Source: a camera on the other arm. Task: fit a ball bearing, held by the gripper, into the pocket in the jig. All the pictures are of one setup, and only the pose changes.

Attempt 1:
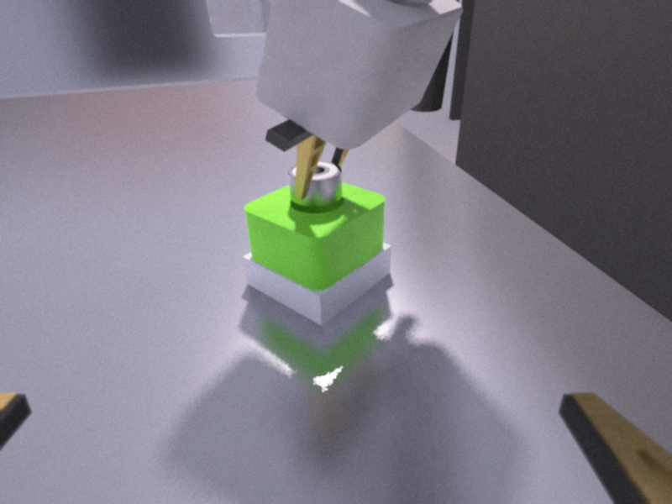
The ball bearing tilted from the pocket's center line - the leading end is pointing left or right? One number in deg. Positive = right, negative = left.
0

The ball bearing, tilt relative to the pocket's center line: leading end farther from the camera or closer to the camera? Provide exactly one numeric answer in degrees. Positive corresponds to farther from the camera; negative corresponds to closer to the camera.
0
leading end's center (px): [316, 194]

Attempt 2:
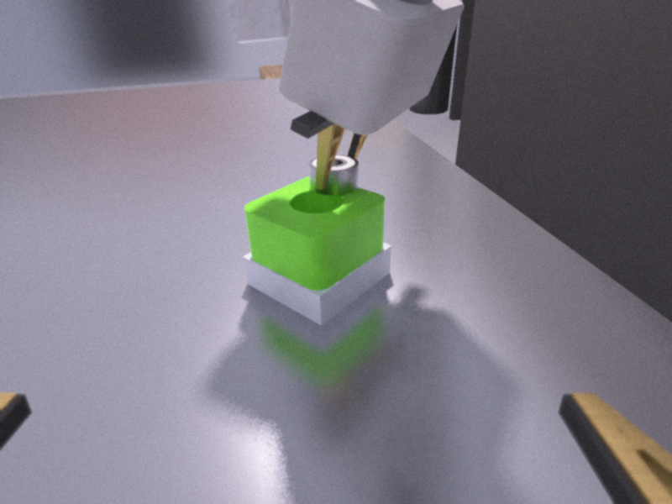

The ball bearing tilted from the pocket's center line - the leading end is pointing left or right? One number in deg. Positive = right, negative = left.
-1

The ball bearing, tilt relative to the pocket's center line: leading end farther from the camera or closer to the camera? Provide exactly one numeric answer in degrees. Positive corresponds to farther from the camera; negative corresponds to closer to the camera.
-1
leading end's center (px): [334, 185]

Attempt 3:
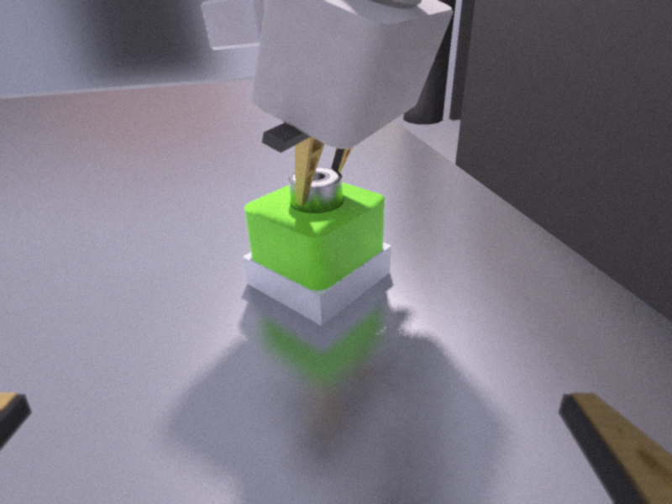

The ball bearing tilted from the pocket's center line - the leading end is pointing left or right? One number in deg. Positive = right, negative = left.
0

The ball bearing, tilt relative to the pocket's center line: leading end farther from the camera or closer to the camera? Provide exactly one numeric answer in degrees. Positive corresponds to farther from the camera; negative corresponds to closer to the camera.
0
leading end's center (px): [316, 200]

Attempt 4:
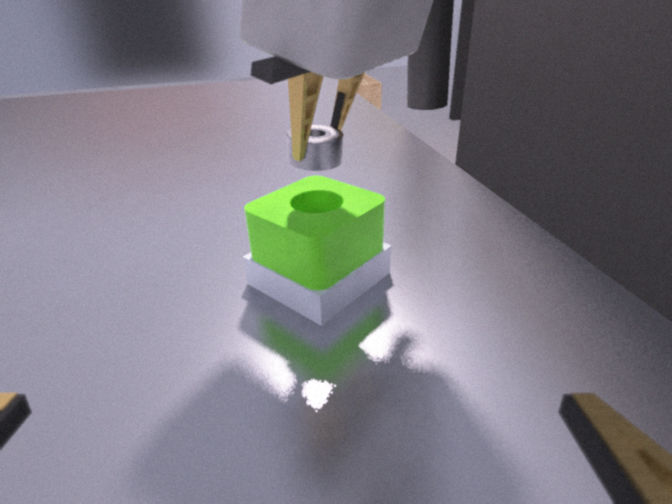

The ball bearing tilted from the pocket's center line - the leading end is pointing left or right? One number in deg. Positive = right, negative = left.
-3

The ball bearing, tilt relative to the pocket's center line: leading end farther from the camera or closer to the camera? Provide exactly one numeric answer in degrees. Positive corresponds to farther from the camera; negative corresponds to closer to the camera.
3
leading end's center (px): [315, 159]

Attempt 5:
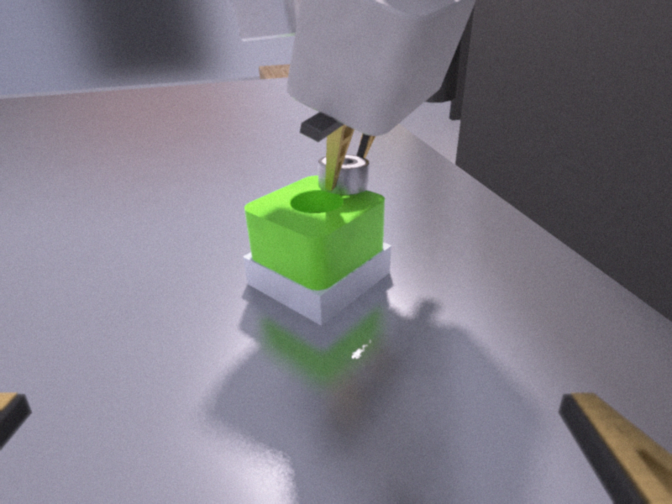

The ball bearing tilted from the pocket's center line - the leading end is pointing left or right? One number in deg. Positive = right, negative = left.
-3

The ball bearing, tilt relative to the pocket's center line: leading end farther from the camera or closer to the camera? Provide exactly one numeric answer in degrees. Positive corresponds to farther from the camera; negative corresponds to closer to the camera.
-4
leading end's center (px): [343, 185]

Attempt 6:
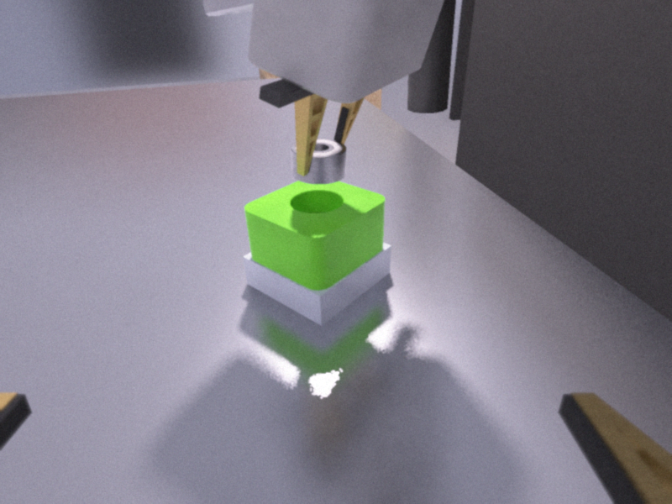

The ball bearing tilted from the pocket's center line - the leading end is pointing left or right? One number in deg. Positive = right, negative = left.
-2

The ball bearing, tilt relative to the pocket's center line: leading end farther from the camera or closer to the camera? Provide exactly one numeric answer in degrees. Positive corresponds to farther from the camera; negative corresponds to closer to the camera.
1
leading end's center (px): [318, 173]

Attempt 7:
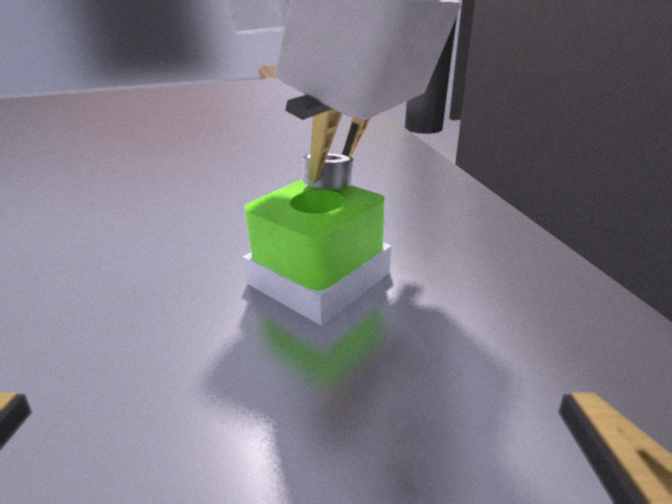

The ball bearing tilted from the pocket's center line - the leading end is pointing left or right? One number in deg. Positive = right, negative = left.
-5

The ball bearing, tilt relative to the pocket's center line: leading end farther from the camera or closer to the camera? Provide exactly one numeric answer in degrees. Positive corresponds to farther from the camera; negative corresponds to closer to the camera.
-9
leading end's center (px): [327, 182]

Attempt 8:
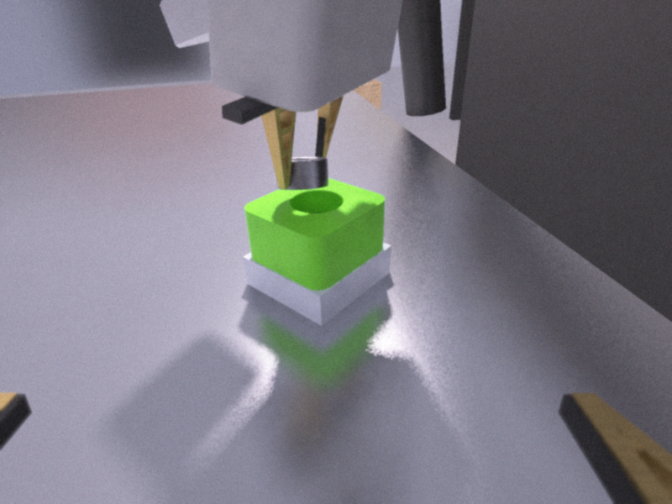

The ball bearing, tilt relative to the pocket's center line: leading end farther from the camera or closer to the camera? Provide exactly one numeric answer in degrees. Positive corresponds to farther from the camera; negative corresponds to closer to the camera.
-15
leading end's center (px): [302, 186]
